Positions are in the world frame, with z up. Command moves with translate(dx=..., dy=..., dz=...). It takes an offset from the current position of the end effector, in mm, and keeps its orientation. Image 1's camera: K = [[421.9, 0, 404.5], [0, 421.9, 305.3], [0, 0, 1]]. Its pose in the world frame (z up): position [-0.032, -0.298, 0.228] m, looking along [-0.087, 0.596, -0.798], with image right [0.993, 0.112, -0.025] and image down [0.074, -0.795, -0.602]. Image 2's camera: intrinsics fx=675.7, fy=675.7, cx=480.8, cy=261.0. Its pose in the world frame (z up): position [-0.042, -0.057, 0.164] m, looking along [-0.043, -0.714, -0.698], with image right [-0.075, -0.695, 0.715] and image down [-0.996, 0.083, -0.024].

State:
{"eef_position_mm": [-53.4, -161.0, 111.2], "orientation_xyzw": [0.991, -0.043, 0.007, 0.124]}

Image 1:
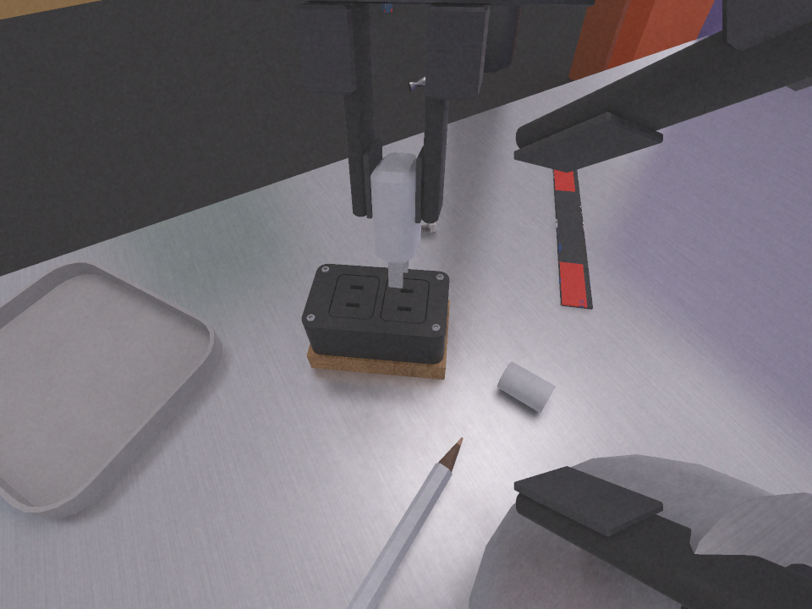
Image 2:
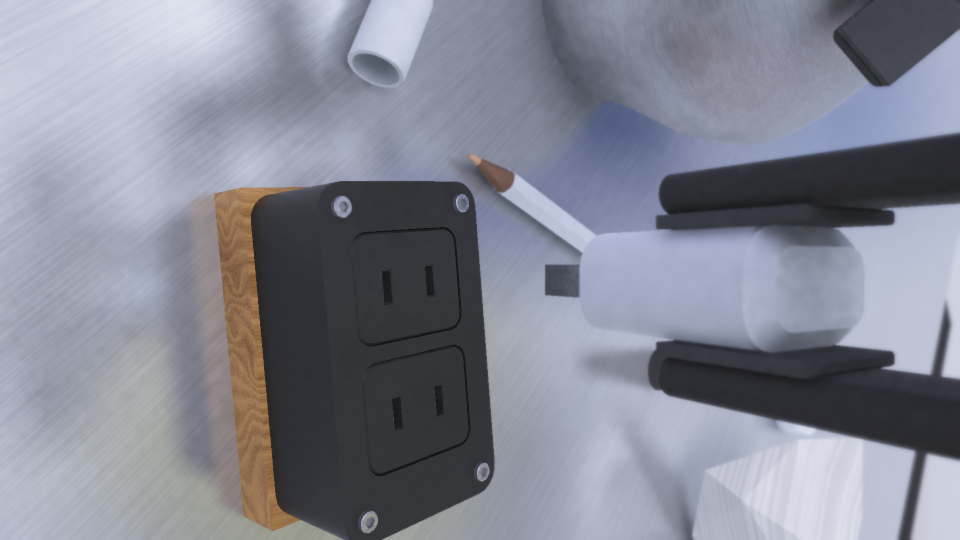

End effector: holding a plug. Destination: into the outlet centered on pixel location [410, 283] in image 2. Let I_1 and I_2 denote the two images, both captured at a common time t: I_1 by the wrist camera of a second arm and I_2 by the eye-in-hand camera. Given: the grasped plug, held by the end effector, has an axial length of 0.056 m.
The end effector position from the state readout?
[-53.4, -161.0, 111.2]
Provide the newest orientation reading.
[0.991, -0.043, 0.007, 0.124]
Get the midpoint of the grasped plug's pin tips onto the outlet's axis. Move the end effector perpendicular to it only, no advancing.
translate(dx=0.7, dy=15.0, dz=0.0)
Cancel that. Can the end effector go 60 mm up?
translate(dx=0.0, dy=0.0, dz=60.0)
